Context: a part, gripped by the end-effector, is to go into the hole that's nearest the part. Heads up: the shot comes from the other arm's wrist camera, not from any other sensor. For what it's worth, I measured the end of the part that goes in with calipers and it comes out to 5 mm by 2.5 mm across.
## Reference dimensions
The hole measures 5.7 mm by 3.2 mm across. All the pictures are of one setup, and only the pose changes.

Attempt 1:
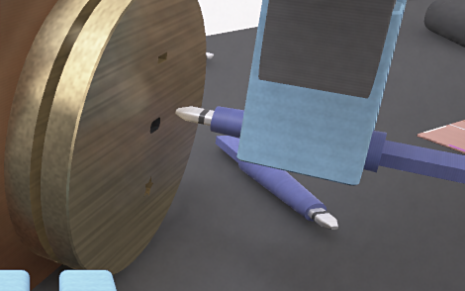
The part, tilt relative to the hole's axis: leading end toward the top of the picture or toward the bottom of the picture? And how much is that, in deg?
2° down
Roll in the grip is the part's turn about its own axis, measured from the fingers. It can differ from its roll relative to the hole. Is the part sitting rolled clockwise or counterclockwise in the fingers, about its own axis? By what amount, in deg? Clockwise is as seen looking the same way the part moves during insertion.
0°
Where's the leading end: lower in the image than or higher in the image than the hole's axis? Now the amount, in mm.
4.5 mm higher
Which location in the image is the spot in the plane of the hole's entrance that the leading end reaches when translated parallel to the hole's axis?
(160, 107)

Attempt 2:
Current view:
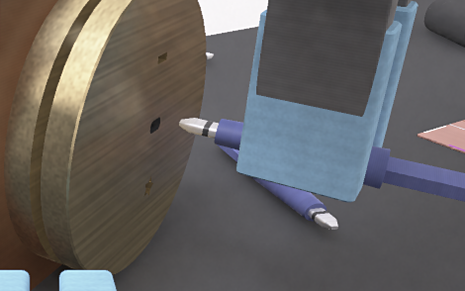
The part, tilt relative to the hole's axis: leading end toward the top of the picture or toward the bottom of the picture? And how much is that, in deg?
1° down
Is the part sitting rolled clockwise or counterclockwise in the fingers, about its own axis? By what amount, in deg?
0°
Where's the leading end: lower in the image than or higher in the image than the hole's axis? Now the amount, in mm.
2.1 mm higher
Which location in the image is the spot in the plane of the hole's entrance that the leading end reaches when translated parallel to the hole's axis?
(158, 117)

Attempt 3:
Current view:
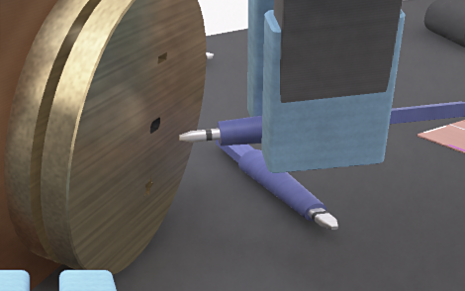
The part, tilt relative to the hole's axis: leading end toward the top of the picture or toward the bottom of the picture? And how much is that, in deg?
20° down
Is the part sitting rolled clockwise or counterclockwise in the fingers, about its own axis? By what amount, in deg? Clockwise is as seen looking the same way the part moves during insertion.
30° clockwise
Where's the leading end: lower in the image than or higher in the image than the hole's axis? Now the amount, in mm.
1.4 mm lower
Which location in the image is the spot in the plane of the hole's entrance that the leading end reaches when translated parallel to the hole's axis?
(155, 131)

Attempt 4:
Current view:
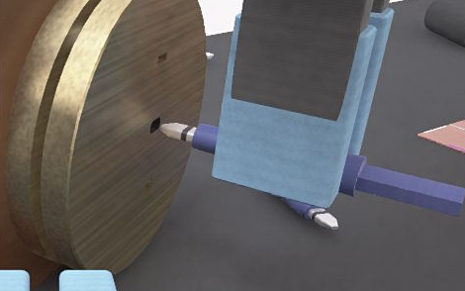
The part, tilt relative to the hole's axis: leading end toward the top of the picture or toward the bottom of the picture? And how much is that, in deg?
0°
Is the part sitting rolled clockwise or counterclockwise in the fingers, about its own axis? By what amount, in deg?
0°
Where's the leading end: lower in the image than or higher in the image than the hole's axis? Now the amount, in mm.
0.0 mm
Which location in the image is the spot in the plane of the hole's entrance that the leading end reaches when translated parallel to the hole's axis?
(155, 125)

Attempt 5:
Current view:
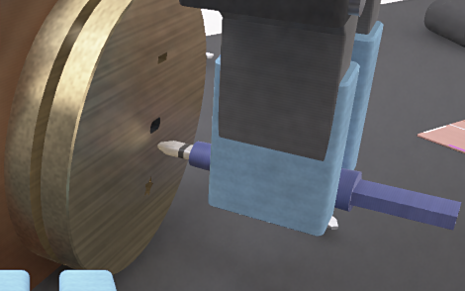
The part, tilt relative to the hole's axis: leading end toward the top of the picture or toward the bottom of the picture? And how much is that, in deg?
1° down
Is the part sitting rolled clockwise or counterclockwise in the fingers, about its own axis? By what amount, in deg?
13° clockwise
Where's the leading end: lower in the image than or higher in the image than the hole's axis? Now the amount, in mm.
4.3 mm lower
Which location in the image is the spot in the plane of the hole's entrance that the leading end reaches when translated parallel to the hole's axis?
(153, 143)

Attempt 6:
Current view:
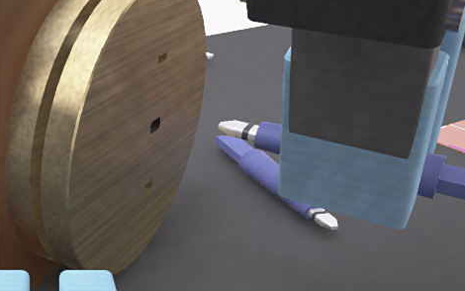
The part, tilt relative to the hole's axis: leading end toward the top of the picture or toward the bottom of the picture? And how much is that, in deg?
0°
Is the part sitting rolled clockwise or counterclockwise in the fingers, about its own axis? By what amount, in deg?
18° clockwise
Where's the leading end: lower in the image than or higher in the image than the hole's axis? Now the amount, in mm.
3.6 mm higher
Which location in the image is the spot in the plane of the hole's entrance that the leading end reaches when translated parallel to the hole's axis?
(156, 109)

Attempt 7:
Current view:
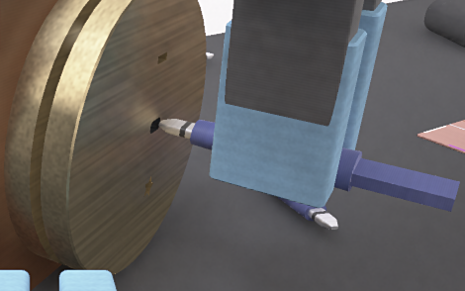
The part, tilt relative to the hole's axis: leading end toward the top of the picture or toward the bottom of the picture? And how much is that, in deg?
0°
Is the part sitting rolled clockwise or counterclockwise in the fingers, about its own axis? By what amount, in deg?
0°
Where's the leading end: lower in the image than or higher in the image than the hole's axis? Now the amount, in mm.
0.8 mm higher
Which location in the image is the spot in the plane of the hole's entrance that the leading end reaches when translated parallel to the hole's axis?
(159, 122)

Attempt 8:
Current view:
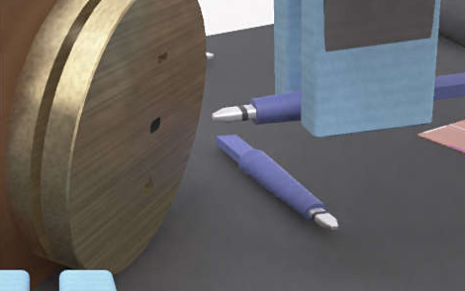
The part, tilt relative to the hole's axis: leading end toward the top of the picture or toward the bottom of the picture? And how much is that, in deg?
21° down
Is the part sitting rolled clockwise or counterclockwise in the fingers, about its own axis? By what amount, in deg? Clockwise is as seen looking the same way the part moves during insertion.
1° clockwise
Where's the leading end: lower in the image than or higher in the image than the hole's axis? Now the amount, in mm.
5.1 mm higher
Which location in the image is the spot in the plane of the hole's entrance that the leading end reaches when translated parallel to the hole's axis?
(158, 104)
